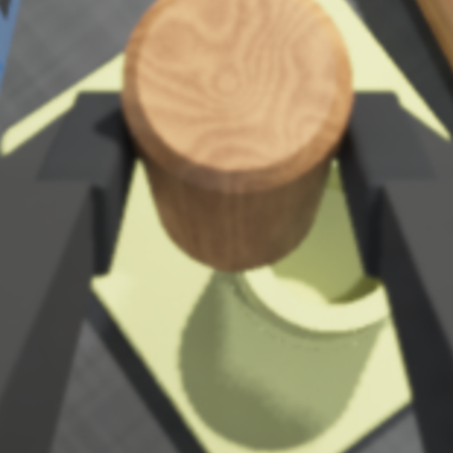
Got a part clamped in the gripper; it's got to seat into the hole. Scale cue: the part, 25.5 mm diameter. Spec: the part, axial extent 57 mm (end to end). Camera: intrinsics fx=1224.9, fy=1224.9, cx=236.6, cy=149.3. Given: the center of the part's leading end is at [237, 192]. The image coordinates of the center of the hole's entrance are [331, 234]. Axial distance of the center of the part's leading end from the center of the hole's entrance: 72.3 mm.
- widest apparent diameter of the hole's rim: 144 px
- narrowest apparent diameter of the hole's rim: 139 px
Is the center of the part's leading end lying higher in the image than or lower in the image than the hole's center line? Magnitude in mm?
lower, 5.5 mm
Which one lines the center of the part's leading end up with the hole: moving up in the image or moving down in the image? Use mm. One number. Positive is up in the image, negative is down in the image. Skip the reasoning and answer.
+5.5
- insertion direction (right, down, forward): [-0.02, 0.23, 0.97]
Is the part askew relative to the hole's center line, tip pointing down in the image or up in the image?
down
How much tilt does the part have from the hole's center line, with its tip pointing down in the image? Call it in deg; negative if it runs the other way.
+2
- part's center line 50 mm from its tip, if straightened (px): [247, 104]
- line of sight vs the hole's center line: 11 degrees
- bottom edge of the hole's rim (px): [333, 306]
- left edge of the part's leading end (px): [166, 192]
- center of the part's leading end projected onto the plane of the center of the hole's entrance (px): [229, 260]
